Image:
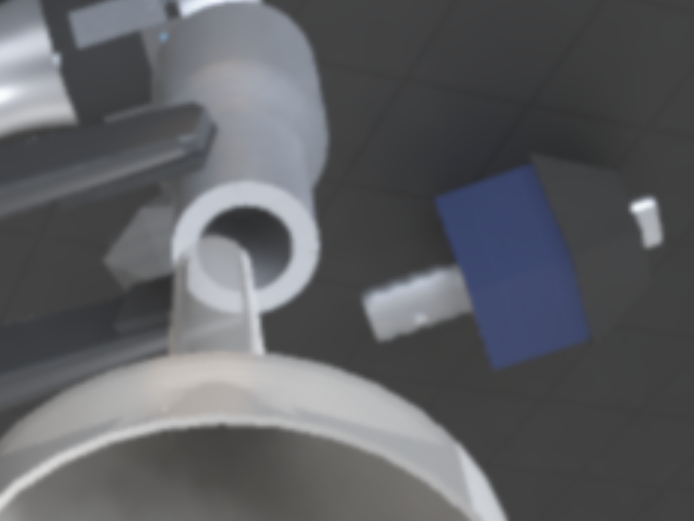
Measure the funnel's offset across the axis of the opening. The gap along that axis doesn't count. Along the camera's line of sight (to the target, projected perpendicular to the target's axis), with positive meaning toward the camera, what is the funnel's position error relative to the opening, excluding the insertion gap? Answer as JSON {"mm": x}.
{"mm": 8.3}
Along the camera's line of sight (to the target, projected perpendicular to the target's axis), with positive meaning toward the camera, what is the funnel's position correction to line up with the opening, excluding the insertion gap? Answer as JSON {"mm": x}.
{"mm": -8.3}
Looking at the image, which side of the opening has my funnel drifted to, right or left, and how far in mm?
Left, 4.3 mm
